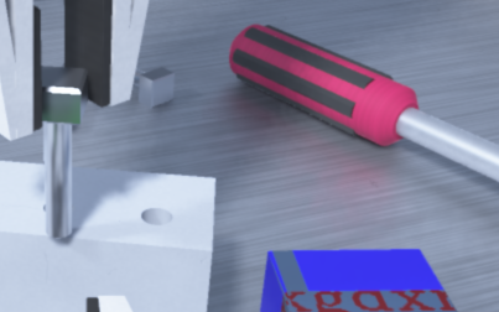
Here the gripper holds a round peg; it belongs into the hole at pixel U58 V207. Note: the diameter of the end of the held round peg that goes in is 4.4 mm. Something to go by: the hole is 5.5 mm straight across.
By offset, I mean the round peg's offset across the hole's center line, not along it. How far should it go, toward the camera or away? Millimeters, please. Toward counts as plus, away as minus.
-9 mm

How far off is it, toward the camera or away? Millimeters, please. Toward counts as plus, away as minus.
+9 mm

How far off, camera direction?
9 mm too close to the camera.
